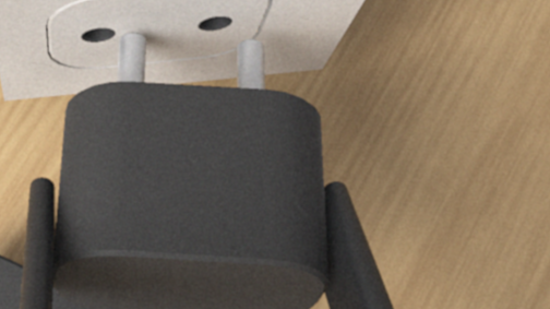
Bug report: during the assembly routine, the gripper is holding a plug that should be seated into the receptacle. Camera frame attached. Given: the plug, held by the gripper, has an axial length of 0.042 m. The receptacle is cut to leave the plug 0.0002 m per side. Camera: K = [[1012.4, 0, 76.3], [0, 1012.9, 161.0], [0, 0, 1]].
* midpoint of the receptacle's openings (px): [156, 29]
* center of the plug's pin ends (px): [191, 41]
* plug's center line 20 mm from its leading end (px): [189, 151]
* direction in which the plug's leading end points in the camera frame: [0.07, -0.89, 0.45]
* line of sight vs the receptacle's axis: 66°
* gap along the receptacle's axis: 2.2 mm
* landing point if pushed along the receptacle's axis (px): [189, 29]
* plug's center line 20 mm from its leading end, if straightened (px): [209, 158]
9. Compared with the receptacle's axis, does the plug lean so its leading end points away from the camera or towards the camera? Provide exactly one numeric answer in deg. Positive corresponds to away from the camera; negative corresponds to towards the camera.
11
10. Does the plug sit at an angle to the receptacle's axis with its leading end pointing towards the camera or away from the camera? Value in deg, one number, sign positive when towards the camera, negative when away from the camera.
-11
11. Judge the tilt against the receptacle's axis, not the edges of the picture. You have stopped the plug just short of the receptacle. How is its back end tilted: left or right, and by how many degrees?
Left, 8°
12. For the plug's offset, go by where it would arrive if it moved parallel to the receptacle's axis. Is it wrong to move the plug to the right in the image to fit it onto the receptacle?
Yes
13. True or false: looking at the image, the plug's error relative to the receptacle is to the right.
True
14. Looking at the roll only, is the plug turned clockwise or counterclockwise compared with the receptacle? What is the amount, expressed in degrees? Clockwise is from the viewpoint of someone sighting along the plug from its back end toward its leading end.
0°
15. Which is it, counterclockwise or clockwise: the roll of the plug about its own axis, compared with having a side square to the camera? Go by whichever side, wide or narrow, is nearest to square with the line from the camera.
clockwise
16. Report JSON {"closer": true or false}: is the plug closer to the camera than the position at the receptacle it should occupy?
{"closer": false}
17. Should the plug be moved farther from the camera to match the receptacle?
No
